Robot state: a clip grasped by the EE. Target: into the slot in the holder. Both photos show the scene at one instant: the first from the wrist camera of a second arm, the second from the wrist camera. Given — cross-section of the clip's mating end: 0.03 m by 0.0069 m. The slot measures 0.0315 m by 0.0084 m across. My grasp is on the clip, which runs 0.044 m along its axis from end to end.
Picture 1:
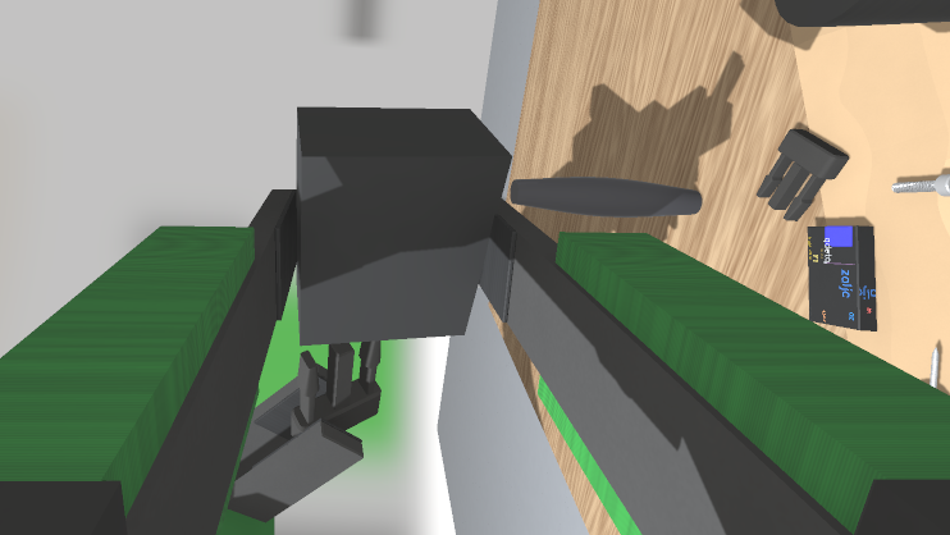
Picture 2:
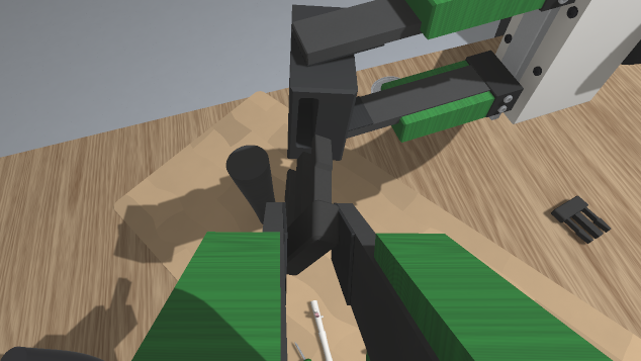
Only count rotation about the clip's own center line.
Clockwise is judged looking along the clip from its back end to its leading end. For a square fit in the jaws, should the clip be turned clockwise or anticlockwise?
Anticlockwise
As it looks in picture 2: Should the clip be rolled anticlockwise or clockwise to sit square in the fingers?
Anticlockwise
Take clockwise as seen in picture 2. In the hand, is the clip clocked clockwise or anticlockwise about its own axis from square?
Clockwise
